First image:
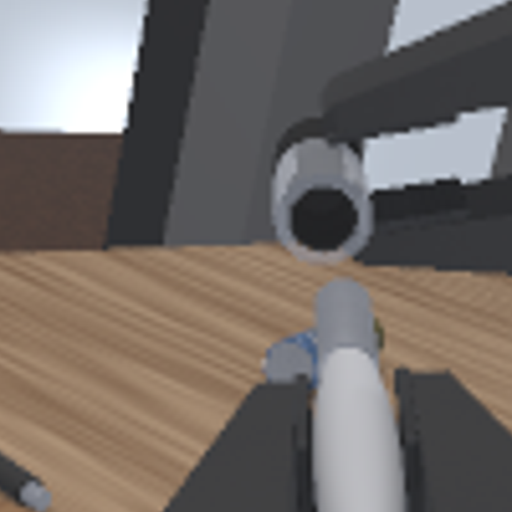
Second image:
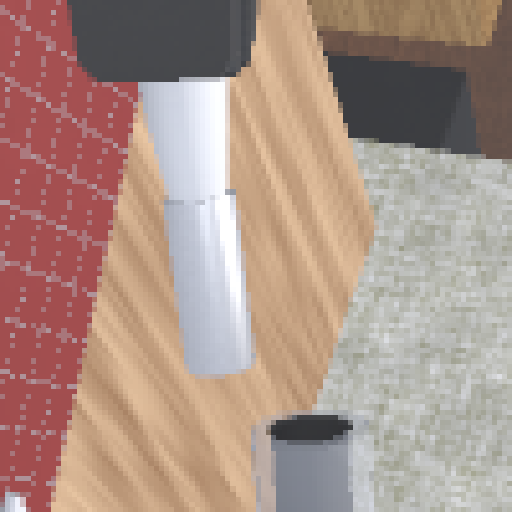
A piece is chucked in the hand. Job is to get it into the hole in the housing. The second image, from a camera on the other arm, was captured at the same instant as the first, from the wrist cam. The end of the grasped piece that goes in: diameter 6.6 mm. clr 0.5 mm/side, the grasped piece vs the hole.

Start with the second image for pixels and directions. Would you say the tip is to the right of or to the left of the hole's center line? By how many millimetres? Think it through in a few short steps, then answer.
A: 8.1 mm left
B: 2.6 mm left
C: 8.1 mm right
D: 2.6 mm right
Tip at (221, 366), hole at (310, 428)
Gap along the axis ≈ 7.0 mm
Pushed straight in, it lands at (226, 435)
Its miss has a component of 83.5 px to the left
Scale that way ≈ 10.34 px/mm
Offset = 83.5 / 10.34 = 8.1 mm
=> A

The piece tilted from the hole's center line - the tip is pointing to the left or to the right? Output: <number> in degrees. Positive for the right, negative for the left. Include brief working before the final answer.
Tip at (221, 366)
20 mm back along its center line: (192, 153)
If it were straight, that would be at (203, 153)
The difference has a component of 11.0 px to the left
At about 11.12 px/mm, that's 11.0 / 11.12 = 1.0 mm
Its back end leans asin(1.0 / 20) = 3° that way, so its tip points to the right
=> 3
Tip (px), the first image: (342, 303)
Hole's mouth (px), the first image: (323, 219)
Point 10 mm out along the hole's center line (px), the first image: (326, 249)
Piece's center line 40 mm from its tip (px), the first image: (360, 491)
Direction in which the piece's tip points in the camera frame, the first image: [0.04, -0.47, 0.88]
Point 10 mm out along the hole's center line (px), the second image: (304, 328)
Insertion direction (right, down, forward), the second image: [0.08, 0.92, 0.38]
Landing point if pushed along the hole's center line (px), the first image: (339, 280)
